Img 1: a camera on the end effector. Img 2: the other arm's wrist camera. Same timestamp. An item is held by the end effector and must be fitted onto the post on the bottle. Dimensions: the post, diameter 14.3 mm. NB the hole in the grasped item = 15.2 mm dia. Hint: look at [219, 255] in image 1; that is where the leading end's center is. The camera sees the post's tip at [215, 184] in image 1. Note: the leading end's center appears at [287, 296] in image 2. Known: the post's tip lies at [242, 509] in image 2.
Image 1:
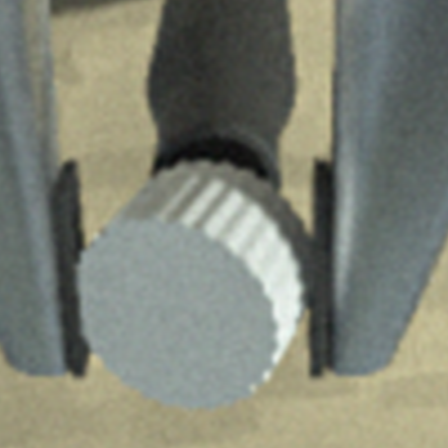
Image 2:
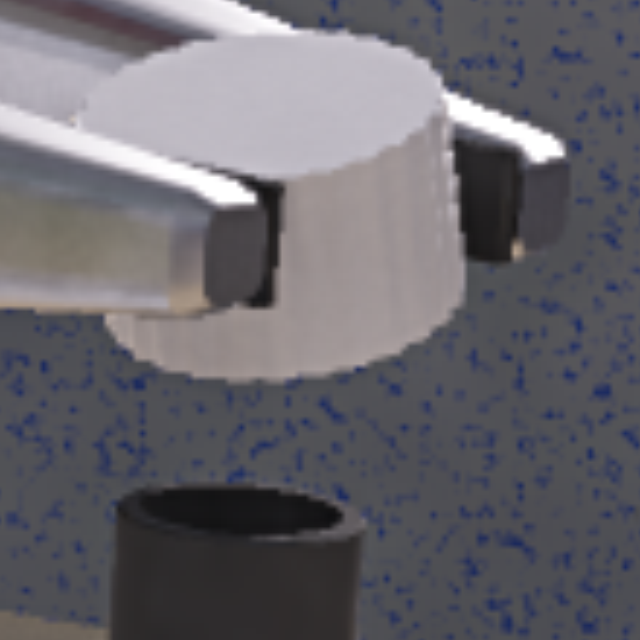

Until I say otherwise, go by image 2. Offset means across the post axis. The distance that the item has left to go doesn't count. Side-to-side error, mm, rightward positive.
1.7 mm
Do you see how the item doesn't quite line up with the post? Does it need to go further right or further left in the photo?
It needs to go further left.
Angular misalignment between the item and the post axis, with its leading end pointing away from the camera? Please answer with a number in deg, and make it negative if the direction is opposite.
+16
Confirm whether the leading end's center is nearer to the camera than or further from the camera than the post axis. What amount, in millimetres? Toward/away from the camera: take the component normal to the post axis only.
nearer, 0.4 mm
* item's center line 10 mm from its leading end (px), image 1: [181, 305]
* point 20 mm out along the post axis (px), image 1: [210, 276]
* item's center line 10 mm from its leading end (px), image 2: [266, 140]
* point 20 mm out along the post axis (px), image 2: [265, 174]
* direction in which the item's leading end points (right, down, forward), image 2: [0.00, 0.86, 0.52]
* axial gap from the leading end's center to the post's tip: 13.0 mm
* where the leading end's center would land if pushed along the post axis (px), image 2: [272, 513]
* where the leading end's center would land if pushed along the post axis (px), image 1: [221, 198]
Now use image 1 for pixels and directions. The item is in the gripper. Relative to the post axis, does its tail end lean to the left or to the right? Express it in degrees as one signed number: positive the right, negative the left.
-19
